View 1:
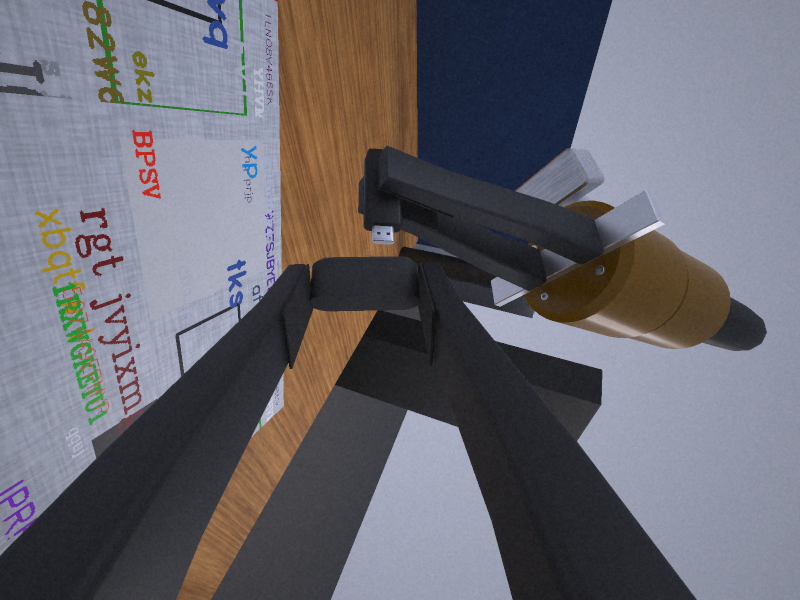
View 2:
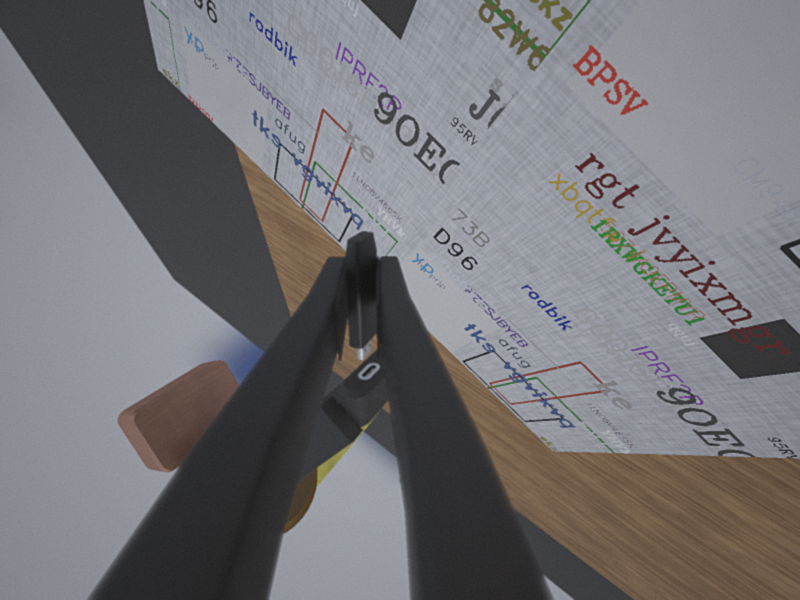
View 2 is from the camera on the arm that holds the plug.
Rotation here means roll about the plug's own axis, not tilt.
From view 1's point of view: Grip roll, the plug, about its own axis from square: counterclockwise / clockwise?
Counterclockwise
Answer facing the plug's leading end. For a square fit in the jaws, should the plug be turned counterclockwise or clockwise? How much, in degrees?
24° clockwise
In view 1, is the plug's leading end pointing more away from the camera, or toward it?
Toward
